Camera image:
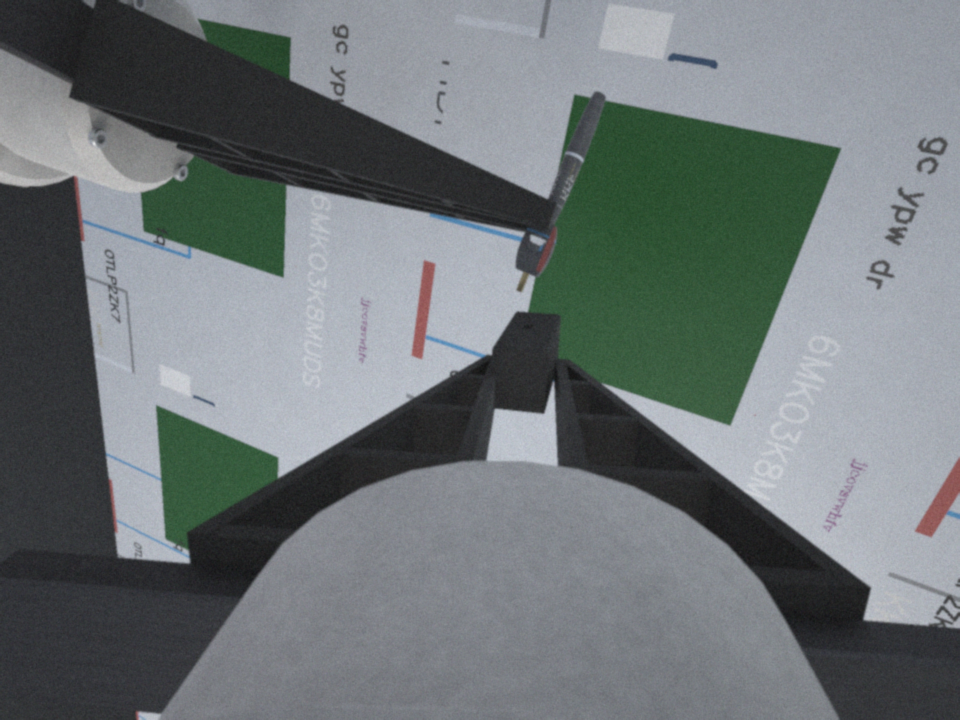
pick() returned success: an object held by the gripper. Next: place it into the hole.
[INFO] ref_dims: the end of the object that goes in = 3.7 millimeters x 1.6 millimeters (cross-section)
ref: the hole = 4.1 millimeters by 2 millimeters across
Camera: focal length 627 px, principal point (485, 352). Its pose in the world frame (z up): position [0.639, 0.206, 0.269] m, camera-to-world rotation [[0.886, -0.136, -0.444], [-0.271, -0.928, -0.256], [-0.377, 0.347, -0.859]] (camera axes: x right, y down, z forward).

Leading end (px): (519, 291)
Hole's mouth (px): (527, 326)
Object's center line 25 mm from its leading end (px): (556, 200)
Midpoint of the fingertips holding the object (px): (553, 221)
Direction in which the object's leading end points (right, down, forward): [-0.38, 0.92, 0.12]
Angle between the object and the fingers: 94 degrees
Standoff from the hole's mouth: 9.2 mm
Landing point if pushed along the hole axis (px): (517, 325)
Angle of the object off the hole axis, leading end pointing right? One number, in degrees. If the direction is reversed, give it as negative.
-20
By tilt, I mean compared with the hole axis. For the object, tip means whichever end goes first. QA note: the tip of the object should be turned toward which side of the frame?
Right
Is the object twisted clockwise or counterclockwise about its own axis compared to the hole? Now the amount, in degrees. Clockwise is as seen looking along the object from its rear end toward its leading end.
Hard to tell from this view: probably between 12 degrees clockwise and 21 degrees counterclockwise. A closer look or another angle would help.
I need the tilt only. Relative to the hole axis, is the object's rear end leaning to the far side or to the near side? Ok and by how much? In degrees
Far side, 11 degrees
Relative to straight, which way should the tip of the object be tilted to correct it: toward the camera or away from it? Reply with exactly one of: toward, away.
away
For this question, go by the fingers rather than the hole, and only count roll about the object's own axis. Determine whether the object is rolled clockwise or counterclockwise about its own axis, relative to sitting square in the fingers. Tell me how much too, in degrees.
Hard to tell from this view: somewhere between 19 degrees clockwise and 14 degrees counterclockwise. A closer look or another angle would help.
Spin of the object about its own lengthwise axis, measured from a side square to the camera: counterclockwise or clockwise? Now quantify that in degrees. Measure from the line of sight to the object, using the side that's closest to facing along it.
Unclear from this view: somewhere between 13 degrees clockwise and 20 degrees counterclockwise. A closer look or another angle would help.
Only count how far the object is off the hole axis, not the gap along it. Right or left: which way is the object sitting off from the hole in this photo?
left
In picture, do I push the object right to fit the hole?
Yes
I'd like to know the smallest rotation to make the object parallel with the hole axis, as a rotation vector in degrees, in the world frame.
[16, -3, 15]
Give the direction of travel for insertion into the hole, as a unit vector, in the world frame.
[-0.29, -0.95, 0.09]
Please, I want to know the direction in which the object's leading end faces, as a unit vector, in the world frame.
[-0.51, -0.78, 0.36]
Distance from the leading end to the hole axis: 2.8 mm
